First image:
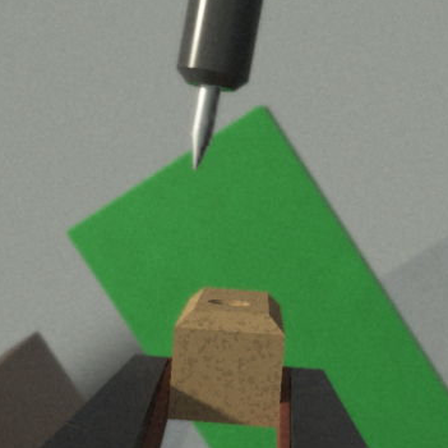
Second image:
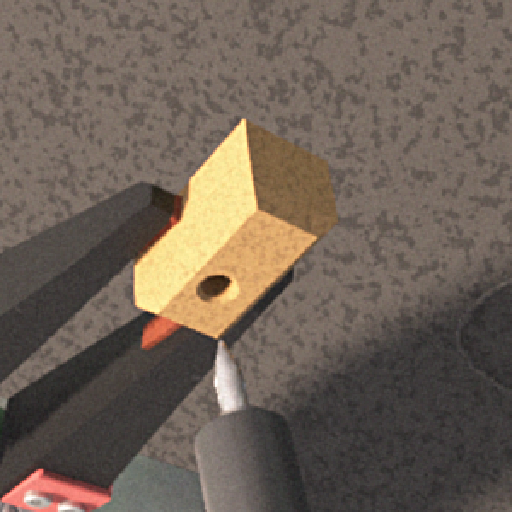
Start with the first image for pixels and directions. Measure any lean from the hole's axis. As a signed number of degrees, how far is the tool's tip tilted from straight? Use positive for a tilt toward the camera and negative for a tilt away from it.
+2°
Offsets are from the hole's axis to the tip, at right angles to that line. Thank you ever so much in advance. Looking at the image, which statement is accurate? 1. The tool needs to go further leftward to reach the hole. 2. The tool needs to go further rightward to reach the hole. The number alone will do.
2
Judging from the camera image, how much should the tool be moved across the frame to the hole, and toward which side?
7.0 mm toward the right
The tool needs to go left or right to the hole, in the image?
Right
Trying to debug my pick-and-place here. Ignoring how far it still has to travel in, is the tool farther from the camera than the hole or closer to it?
Farther
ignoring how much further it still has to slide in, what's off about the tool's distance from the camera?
it's too far
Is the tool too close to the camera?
No.
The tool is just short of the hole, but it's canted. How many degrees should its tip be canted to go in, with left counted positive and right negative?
-6°
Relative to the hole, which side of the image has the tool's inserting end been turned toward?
Left
